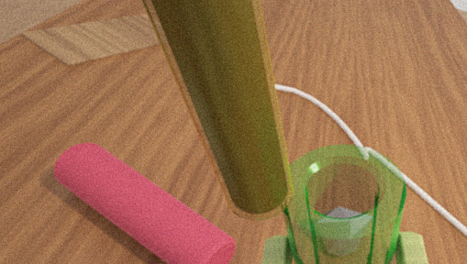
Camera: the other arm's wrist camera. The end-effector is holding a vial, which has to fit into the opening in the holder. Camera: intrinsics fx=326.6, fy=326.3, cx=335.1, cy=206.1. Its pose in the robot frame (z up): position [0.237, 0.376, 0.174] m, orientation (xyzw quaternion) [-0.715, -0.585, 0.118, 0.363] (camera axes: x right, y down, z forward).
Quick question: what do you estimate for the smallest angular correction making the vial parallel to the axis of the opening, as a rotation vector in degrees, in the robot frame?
[1, 0, 0]

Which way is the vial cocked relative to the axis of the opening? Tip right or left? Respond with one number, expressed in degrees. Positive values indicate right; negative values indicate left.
-0.5

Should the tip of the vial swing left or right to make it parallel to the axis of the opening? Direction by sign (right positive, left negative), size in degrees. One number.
+0.5

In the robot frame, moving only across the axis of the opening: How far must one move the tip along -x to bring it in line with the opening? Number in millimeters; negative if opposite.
-1.4

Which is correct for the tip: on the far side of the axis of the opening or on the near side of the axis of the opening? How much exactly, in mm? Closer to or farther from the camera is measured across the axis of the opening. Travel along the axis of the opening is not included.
near side, 0.3 mm

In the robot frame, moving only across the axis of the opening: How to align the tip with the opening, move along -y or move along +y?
+y

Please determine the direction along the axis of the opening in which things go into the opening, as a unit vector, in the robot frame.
[0.03, 0.29, -0.96]

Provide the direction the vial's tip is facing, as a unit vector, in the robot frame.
[0.03, 0.28, -0.96]
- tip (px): [261, 197]
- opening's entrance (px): [342, 184]
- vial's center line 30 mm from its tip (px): [211, 26]
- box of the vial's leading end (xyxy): [232, 176, 290, 220]
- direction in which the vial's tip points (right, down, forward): [0.02, 0.64, 0.77]
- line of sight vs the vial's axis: 43.4 deg
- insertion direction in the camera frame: [0.03, 0.64, 0.77]

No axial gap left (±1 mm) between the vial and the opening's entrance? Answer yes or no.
yes
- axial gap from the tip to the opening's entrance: 0.2 mm
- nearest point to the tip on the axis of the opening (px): [342, 184]
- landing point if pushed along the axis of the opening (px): [261, 198]
